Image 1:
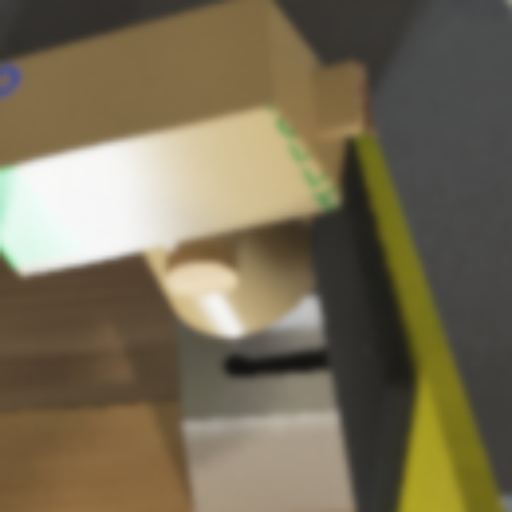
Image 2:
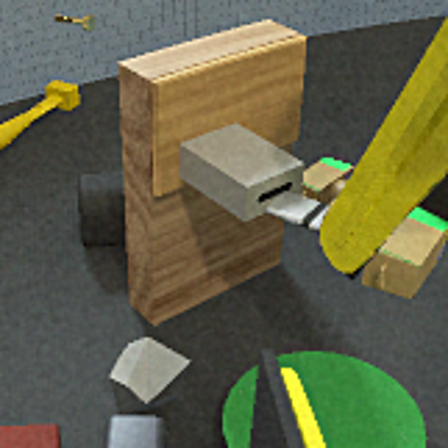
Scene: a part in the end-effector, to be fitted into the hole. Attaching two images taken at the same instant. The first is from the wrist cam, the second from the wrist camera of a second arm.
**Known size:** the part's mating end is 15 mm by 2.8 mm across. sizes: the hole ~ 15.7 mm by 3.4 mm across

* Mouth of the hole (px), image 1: [285, 362]
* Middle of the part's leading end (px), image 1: [298, 340]
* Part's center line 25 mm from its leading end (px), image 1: [227, 247]
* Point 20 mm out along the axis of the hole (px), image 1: [287, 283]
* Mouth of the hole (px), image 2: [275, 192]
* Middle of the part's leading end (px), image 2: [276, 201]
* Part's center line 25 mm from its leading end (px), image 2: [343, 226]
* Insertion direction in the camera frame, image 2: [-0.57, -0.58, 0.58]
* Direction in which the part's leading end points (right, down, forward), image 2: [-0.80, -0.40, 0.44]
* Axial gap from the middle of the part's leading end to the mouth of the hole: 2 mm
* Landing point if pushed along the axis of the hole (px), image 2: [271, 198]
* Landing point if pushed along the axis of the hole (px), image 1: [297, 349]

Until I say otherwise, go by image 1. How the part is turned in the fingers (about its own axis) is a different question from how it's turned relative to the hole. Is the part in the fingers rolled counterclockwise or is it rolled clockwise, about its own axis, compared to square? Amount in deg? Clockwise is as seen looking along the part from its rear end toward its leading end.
0 degrees

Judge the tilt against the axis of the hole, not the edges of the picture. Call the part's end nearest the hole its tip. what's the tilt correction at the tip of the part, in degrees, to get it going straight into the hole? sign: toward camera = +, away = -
+3°

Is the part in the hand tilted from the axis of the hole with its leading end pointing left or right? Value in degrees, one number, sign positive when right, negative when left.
+19

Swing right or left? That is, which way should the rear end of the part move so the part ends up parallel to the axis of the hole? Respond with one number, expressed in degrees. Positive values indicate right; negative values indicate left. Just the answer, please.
+19

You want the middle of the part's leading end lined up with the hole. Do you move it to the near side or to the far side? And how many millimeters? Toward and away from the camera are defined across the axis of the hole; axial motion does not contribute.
2 mm to the near side

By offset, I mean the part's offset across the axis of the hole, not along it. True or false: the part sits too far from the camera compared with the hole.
True

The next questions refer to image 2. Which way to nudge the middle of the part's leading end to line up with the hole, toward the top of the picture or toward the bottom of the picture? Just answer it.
Up

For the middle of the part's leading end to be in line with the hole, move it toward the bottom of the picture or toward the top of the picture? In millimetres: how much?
2 mm up
